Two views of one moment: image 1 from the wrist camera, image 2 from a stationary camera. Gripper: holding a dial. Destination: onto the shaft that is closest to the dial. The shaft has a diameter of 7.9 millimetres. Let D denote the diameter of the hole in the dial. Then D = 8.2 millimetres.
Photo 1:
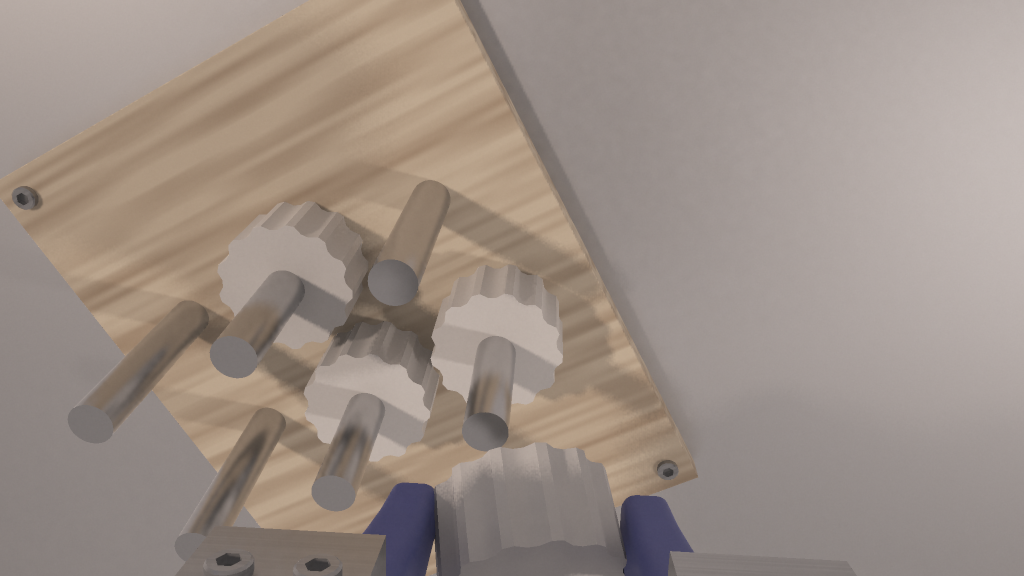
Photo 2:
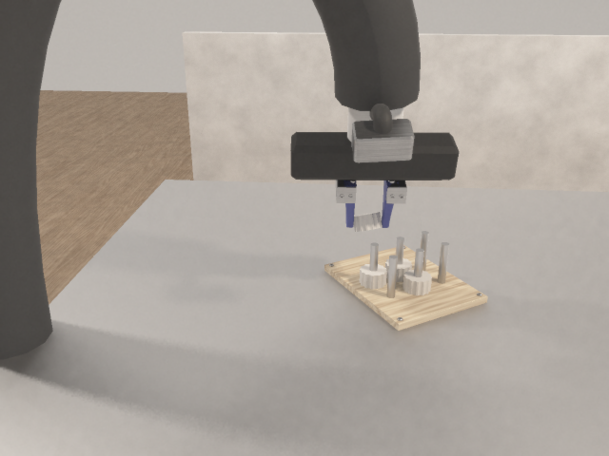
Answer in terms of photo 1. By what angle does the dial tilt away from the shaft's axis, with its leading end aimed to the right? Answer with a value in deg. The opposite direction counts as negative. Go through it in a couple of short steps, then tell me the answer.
Leading end at [520, 493]
10 mm back along its center line: [530, 556]
If it were straight, that would be at [517, 540]
The difference has a component of 14.6 px to the right
At about 7.18 px/mm, that's 14.6 / 7.18 = 2.0 mm
Its rear end leans asin(2.0 / 10) = 12° that way, so its leading end points to the left
=> -12
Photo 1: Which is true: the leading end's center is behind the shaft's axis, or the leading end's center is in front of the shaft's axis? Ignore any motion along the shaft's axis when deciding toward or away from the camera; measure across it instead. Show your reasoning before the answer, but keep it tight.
Photo 1: leading end at [520, 493], shaft at [485, 432]
Photo 2: leading end at [368, 229], shaft at [374, 244]
Let g be the gap along the axis, d the offset away from photo 1's camera, and s the offset to the right in photo 1
s ≈ 6.5 mm
In photo 1 it looks 8.3 mm out along the axis: 0.57 g + 0.82 d - 0.03 s = 8.3
In photo 2 it looks 14.2 mm out along the axis: 0.91 g + 0.42 d - 0.02 s = 14.2
Solving: g = 16.1 mm, d = -0.9 mm
=> In front
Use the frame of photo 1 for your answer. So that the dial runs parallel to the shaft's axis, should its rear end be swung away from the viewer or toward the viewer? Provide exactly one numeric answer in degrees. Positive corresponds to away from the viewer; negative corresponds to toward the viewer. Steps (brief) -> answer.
Leading end at [520, 493]
10 mm back along its center line: [530, 556]
If it were straight, that would be at [517, 540]
The difference has a component of 18.6 px away from the viewer
At about 5.57 px/mm, that's 18.6 / 5.57 = 3.3 mm
Its rear end leans asin(3.3 / 10) = 19° that way, so its leading end points toward the viewer
=> -19
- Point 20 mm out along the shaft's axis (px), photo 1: [474, 511]
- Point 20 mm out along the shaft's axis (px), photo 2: [375, 225]
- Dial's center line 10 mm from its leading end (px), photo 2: [366, 218]
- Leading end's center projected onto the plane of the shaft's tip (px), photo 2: [367, 244]
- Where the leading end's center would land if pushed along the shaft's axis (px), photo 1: [524, 431]
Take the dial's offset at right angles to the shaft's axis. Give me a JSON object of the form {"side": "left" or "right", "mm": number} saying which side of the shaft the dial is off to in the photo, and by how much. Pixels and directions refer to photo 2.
{"side": "left", "mm": 6.5}
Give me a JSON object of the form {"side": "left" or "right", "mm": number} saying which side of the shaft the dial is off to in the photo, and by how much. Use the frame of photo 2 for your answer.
{"side": "left", "mm": 6.5}
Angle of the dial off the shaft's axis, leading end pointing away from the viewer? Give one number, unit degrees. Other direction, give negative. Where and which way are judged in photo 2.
-19
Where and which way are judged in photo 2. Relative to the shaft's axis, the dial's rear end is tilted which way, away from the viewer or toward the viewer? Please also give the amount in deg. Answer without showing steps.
19° away
